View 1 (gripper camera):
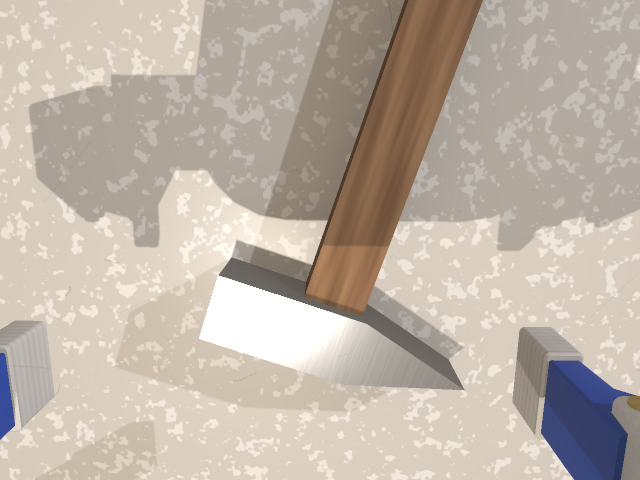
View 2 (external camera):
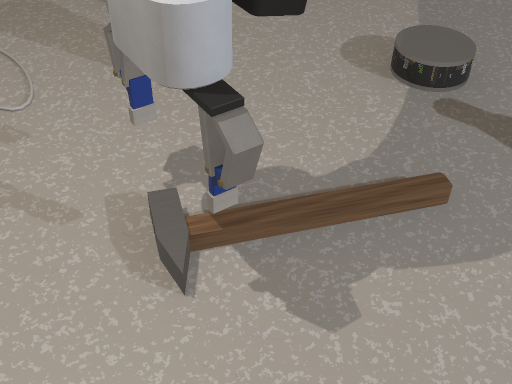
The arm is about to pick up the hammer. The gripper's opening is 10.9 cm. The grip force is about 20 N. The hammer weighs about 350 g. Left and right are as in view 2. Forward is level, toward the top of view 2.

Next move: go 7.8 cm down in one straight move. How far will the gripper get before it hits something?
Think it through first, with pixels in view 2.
Path of the gripper's tip: [180, 159] to [186, 235]
Height above the table: 7.1 cm to -0.7 cm
After 7.2 cm, a finger hits the table at [232, 269].
Answer: About 7.2 cm
